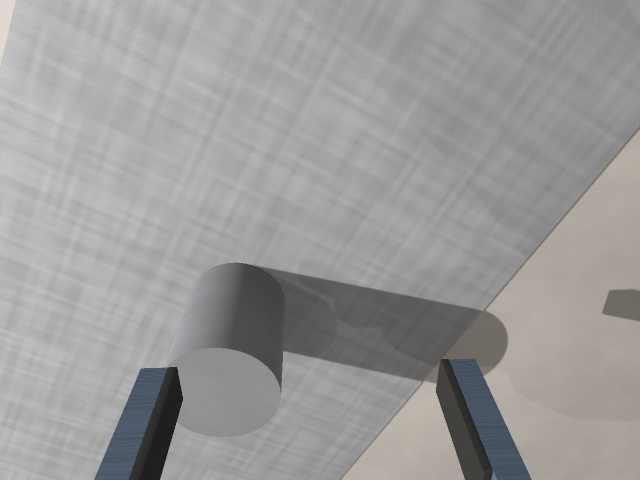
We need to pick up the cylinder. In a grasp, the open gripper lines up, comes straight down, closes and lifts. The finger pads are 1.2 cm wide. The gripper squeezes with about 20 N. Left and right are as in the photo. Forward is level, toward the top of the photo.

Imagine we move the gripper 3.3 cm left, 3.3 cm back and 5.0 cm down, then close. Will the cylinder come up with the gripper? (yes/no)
yes

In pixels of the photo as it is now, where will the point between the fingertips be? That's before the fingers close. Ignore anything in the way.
[226, 350]
